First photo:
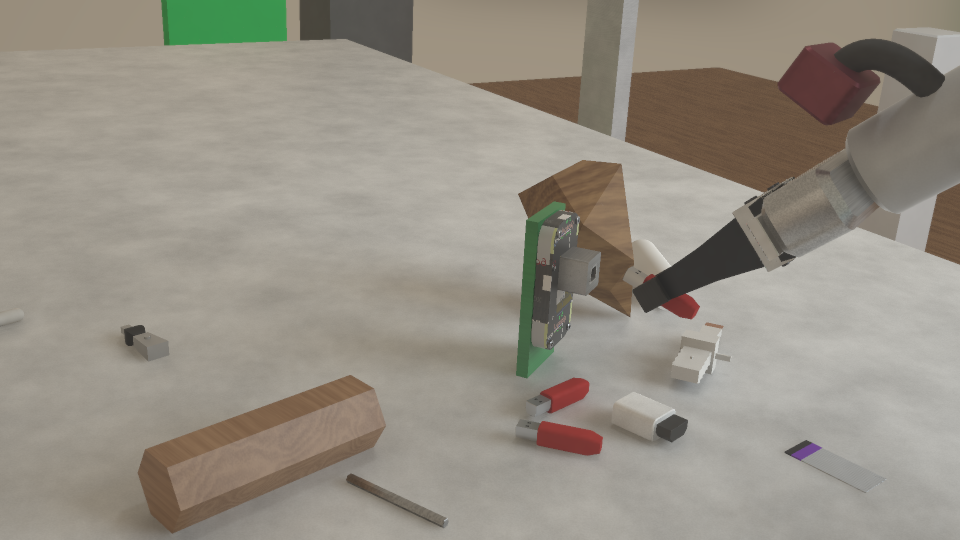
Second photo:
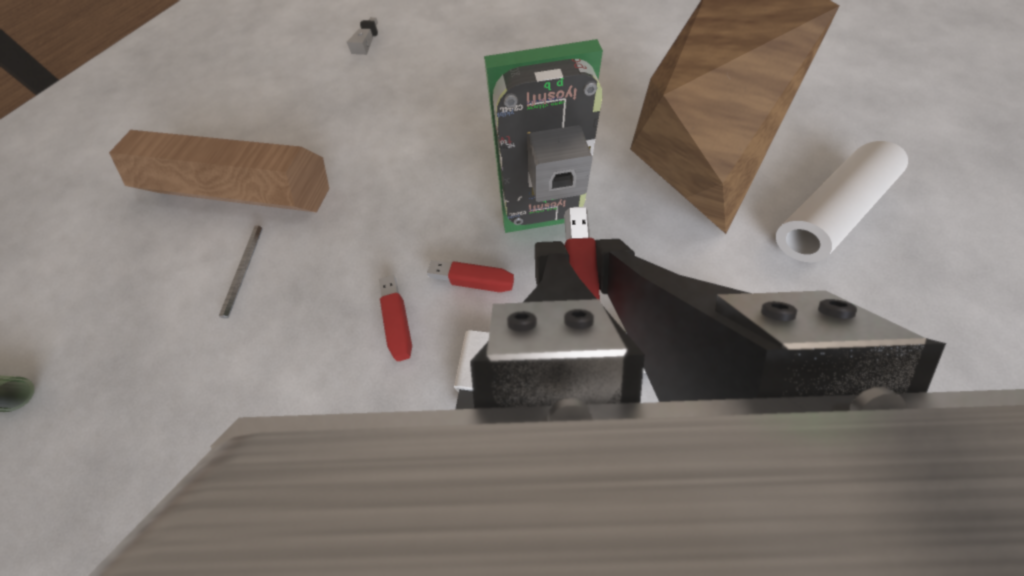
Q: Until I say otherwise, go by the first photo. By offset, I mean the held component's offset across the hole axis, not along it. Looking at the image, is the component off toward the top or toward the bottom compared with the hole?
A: It's off toward the top of the image.

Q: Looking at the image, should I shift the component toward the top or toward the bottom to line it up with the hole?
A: Shift it toward the bottom of the image.

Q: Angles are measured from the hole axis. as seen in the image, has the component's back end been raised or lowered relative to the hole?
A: it's been lowered.

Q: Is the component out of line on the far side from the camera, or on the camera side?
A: On the camera side, 1.8 mm.
